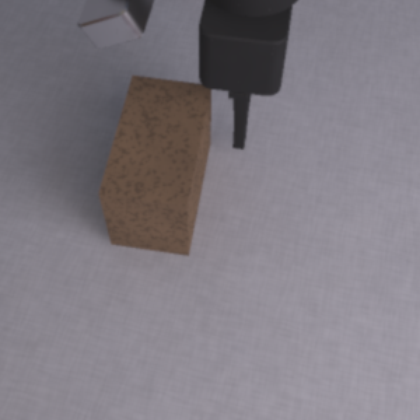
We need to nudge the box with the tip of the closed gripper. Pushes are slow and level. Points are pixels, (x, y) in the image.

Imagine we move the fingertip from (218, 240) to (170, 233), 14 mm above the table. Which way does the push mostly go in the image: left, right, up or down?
left

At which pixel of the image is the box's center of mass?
(160, 165)

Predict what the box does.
It slides, and turns clockwise by about 15° (seen from above).
